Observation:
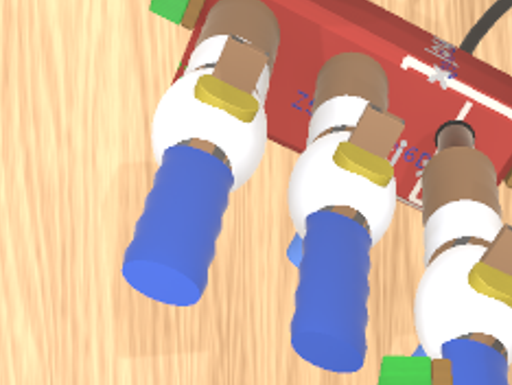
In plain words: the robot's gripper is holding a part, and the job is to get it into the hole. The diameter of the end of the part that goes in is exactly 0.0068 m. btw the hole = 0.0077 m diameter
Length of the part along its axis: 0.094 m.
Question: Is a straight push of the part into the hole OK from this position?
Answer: Yes. It's lined up and straight, so guide it straight in.
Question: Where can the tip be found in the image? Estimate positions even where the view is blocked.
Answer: (455, 140)
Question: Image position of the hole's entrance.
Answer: (455, 138)
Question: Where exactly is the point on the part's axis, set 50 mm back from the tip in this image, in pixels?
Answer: (468, 294)
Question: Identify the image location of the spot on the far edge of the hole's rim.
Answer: (456, 157)
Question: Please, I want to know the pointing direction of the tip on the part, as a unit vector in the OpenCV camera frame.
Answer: [0.02, -0.65, 0.76]
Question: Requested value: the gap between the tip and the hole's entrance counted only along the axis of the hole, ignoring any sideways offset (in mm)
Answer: 0.9 mm
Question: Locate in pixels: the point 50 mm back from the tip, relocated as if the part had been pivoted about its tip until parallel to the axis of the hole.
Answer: (467, 293)
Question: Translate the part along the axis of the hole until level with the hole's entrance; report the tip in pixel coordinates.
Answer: (455, 138)
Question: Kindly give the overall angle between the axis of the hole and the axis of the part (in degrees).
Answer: 0°
